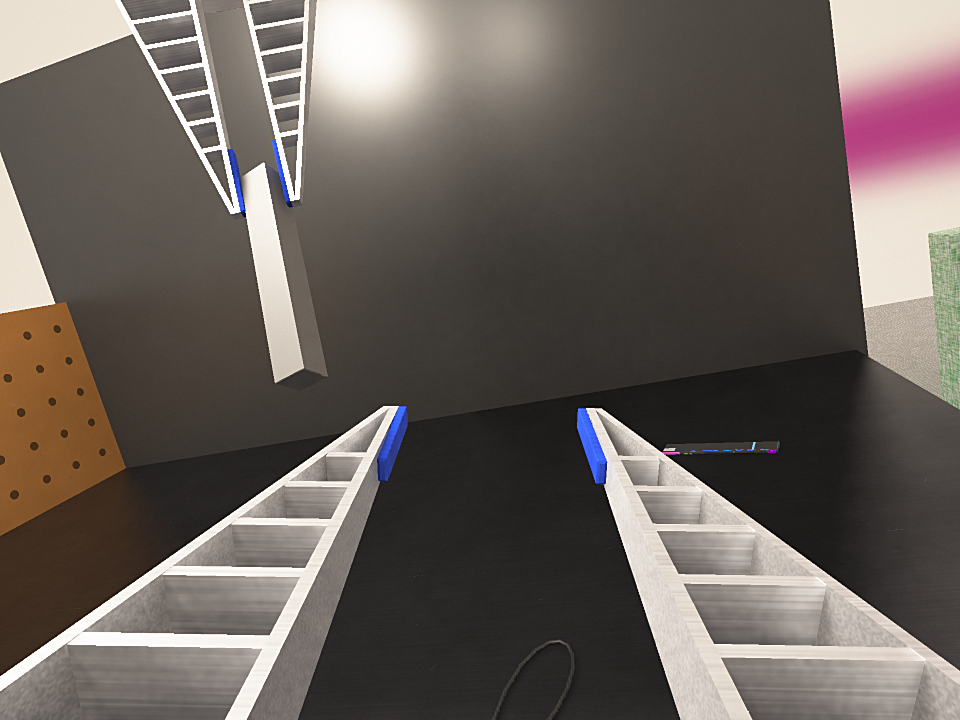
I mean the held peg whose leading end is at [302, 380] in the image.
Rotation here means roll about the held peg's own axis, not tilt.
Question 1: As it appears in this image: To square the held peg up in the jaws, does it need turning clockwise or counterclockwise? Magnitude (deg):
27° clockwise
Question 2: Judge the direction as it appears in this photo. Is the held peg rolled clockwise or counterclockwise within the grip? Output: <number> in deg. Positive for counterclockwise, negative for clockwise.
27
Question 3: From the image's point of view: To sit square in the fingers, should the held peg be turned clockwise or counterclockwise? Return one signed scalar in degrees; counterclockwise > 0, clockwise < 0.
-27
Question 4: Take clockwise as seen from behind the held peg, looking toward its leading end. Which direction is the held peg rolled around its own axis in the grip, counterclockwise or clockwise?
clockwise
